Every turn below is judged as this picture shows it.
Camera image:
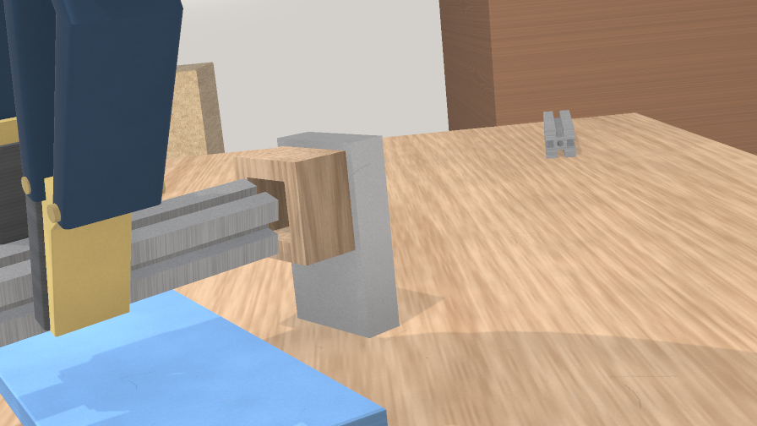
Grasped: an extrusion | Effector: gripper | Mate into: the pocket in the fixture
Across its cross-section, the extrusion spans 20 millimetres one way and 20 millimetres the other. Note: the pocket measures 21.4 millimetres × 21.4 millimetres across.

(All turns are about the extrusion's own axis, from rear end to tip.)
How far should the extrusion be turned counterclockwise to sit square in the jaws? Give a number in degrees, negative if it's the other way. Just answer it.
-6
